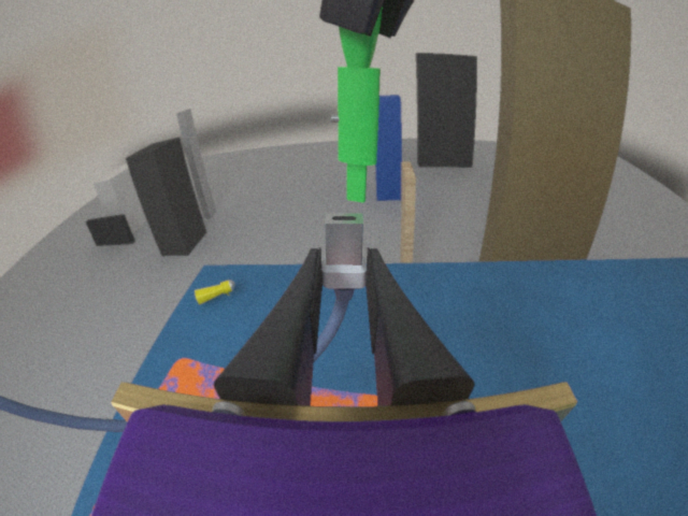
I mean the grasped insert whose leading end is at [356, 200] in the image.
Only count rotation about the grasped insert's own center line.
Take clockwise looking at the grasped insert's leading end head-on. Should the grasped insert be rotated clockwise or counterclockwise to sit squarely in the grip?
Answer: Counterclockwise

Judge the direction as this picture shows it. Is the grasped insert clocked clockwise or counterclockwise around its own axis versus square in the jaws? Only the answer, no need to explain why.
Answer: Counterclockwise

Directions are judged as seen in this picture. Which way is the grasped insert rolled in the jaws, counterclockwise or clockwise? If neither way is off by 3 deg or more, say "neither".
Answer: Counterclockwise
